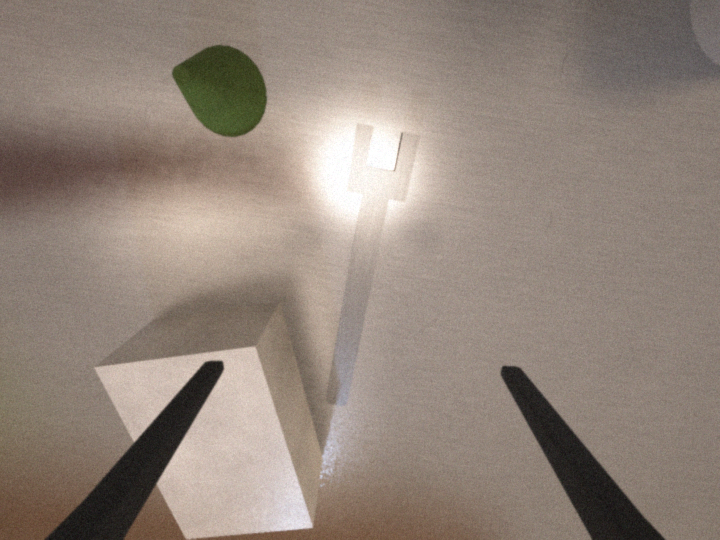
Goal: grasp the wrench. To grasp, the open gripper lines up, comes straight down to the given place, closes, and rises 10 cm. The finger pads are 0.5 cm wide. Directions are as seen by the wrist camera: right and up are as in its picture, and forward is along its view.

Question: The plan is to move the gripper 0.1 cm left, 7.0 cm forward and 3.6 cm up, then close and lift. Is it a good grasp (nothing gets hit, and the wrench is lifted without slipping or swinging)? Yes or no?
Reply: Yes

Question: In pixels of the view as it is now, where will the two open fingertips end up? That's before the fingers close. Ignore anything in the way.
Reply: [271, 268] and [447, 271]
